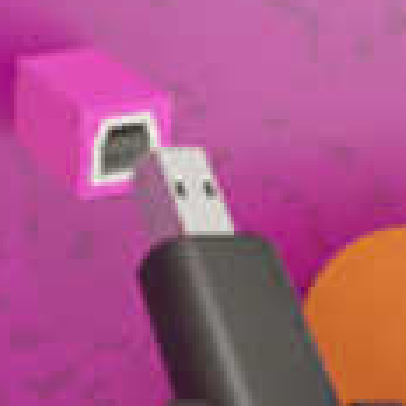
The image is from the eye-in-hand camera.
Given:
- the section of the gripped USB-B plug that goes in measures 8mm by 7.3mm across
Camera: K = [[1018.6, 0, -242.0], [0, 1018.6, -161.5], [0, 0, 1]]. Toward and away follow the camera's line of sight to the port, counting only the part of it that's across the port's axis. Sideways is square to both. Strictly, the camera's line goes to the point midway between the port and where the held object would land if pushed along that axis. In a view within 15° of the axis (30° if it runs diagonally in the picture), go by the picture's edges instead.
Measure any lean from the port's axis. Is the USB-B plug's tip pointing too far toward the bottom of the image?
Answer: No
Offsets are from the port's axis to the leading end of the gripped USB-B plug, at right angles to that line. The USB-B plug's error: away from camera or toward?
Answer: Toward the camera.
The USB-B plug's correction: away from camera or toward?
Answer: Away from the camera.
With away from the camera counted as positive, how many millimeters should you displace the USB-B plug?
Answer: 5 mm
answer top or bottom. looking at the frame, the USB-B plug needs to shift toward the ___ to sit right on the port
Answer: bottom
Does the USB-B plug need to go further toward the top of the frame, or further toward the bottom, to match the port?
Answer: Further toward the bottom
